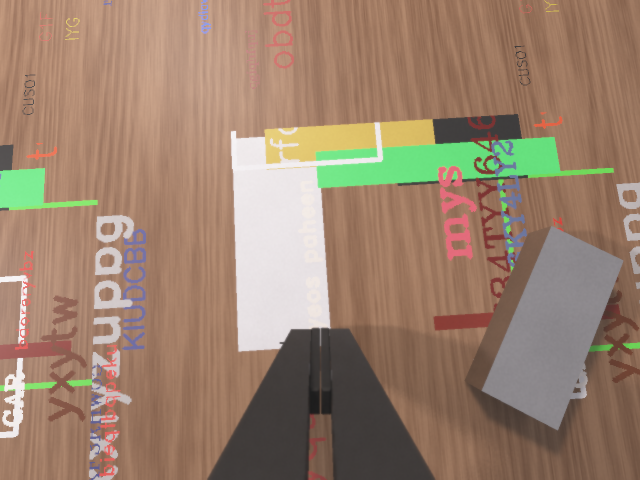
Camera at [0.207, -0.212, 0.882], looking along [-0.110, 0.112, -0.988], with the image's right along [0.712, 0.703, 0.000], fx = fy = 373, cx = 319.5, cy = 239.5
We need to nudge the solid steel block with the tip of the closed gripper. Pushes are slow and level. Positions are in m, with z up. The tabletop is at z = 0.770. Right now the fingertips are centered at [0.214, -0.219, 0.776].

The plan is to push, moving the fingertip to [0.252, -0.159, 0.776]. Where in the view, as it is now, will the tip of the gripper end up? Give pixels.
[562, 279]

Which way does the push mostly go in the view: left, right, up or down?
right

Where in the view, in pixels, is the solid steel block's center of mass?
[541, 322]

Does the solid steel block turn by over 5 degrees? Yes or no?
Yes

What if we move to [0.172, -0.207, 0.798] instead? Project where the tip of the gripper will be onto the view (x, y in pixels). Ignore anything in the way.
[226, 180]

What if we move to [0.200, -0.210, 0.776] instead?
[304, 277]
